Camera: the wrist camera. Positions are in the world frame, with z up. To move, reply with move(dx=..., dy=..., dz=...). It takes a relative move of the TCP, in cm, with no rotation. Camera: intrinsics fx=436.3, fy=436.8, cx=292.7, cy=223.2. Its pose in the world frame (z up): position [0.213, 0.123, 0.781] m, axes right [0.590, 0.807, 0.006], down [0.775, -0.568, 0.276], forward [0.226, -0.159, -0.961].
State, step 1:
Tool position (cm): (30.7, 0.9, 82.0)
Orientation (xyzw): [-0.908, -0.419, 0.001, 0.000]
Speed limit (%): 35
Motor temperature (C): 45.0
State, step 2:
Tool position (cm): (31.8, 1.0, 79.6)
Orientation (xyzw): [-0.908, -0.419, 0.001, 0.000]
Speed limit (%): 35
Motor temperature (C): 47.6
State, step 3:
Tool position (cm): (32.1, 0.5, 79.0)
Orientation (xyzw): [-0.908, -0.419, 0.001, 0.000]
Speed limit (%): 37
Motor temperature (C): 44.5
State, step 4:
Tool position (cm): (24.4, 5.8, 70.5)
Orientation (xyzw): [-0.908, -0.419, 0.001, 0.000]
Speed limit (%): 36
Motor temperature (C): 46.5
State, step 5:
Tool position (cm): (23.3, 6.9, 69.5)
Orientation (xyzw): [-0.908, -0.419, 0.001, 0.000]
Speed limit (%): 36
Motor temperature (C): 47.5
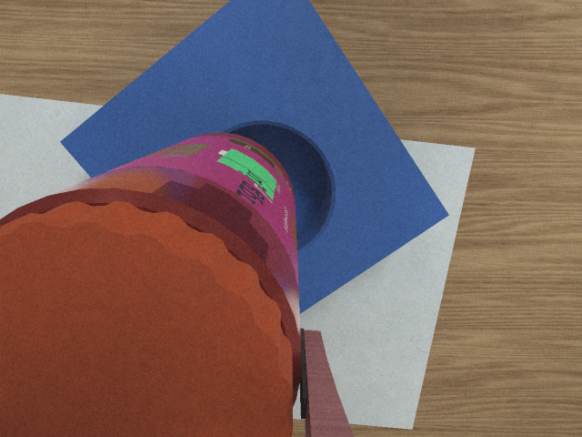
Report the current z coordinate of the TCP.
69.5

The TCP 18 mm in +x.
move(dx=1.8, dy=0.0, dz=0.0)

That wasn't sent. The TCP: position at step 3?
(32.1, 0.5, 79.0)

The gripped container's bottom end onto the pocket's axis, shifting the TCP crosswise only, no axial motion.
move(dx=1.2, dy=1.1, dz=0.0)
